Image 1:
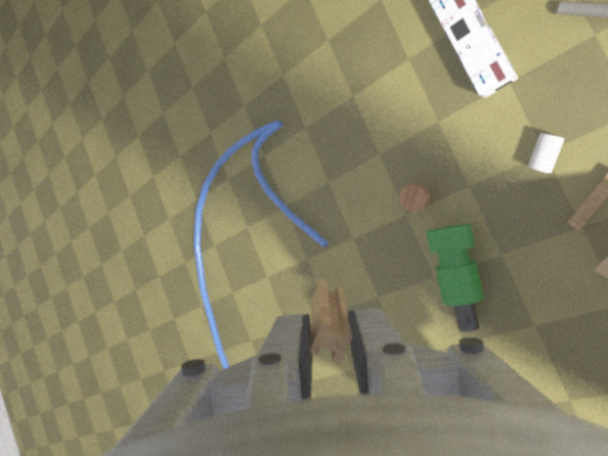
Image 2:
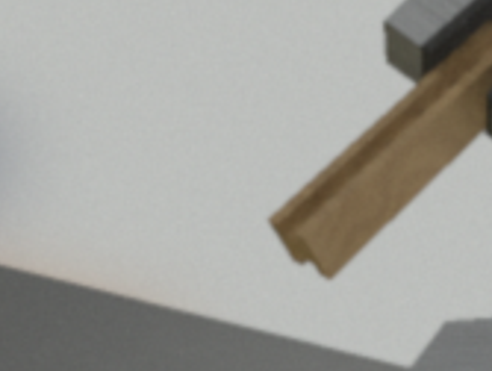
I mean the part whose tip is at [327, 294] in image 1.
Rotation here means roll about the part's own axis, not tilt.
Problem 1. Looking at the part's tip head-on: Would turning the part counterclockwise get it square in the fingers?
no
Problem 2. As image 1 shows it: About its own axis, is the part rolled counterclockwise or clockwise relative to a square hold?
clockwise
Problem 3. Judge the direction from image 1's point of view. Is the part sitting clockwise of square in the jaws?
yes
